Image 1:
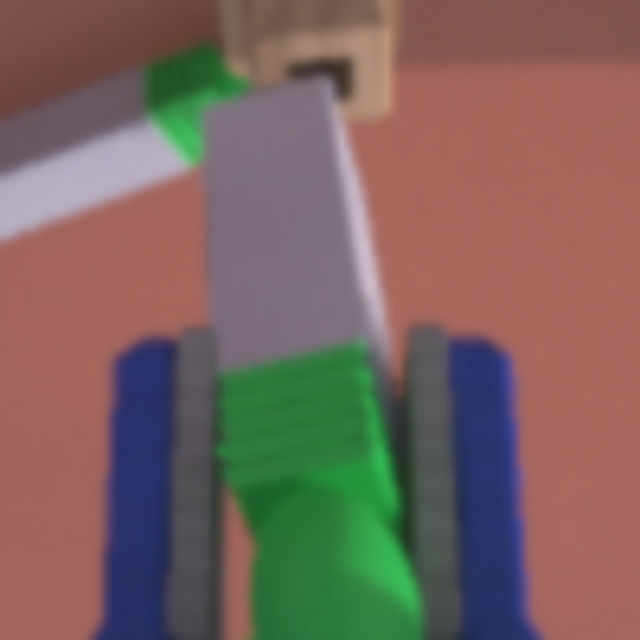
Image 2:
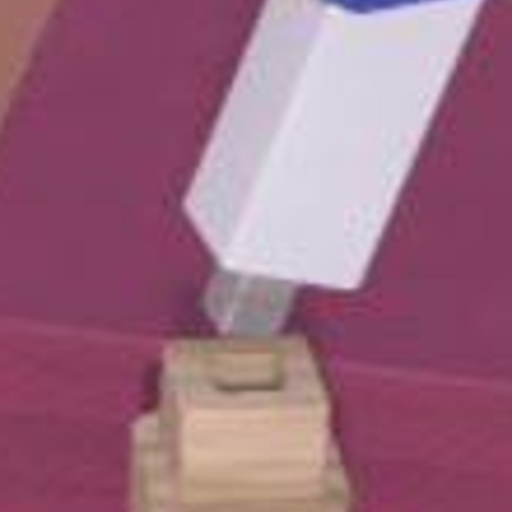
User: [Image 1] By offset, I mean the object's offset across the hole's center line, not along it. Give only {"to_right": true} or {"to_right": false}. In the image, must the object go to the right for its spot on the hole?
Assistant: {"to_right": true}
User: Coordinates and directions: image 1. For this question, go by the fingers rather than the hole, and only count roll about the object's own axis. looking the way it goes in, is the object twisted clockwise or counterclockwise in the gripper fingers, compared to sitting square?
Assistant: counterclockwise
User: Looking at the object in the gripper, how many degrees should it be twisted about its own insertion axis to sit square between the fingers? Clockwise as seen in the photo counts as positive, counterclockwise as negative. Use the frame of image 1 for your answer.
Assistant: 14°
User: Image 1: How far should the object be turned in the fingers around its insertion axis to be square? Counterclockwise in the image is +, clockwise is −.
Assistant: -14°
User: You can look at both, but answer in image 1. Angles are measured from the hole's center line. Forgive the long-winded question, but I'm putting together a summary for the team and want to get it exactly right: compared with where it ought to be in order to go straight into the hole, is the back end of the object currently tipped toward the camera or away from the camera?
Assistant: Toward
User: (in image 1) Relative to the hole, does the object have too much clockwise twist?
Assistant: No.
